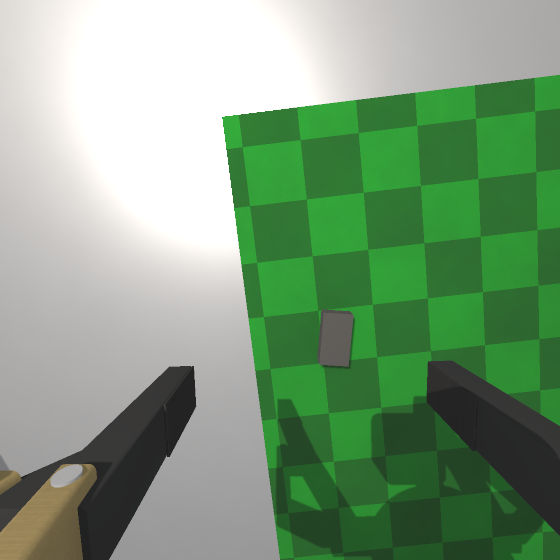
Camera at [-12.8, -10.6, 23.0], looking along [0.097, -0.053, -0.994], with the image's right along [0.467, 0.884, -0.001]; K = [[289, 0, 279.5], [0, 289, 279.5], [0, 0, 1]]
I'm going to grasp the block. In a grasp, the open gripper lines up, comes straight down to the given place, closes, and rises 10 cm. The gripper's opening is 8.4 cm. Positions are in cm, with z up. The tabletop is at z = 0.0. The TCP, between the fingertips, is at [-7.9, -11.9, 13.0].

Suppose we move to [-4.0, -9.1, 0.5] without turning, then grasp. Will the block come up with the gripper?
Yes
